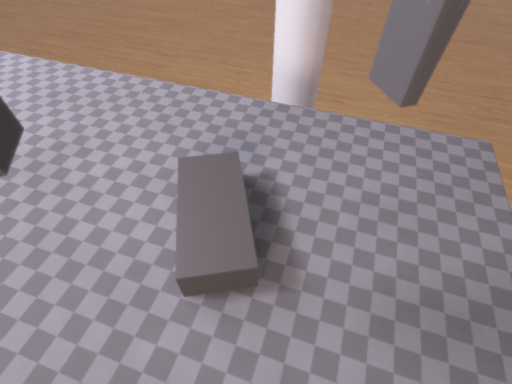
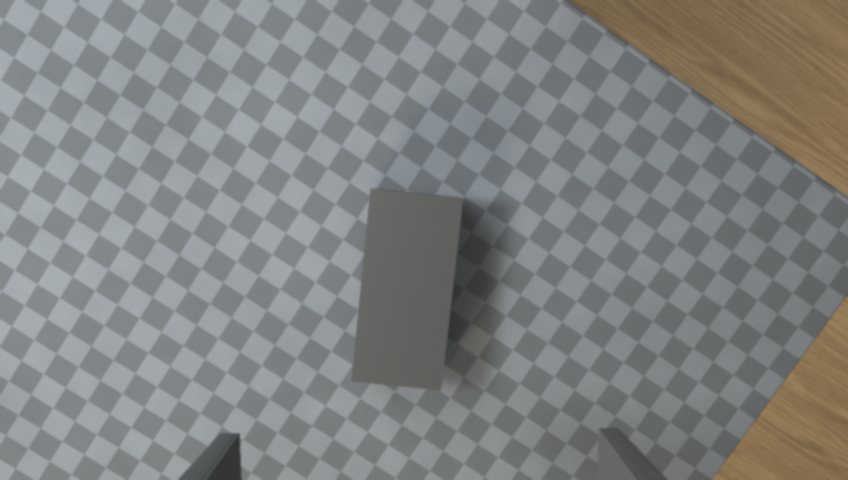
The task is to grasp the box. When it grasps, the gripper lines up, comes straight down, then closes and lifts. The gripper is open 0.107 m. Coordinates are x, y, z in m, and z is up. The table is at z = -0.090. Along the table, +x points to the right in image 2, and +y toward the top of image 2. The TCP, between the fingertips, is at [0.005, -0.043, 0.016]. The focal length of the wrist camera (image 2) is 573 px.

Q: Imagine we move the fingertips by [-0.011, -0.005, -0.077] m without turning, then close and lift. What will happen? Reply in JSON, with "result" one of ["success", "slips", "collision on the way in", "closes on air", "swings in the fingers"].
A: {"result": "closes on air"}

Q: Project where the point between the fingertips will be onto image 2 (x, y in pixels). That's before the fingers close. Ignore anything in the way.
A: [394, 386]

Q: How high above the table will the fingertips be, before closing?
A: 0.029 m
